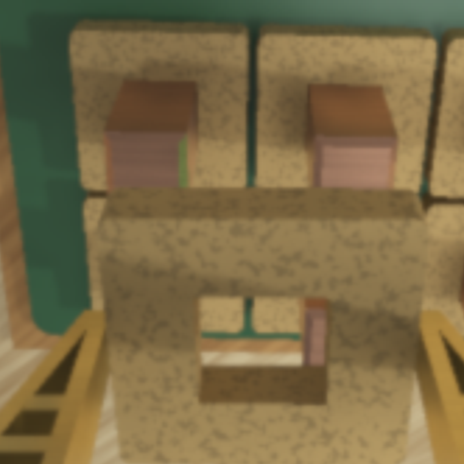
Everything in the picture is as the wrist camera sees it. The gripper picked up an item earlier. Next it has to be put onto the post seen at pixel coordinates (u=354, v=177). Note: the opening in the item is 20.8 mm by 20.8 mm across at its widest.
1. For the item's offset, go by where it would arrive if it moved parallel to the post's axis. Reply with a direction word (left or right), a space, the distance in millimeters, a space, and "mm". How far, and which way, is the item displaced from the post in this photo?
left 20.9 mm

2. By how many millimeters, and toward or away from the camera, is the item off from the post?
14.6 mm toward the camera.

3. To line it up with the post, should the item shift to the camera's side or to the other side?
the other side
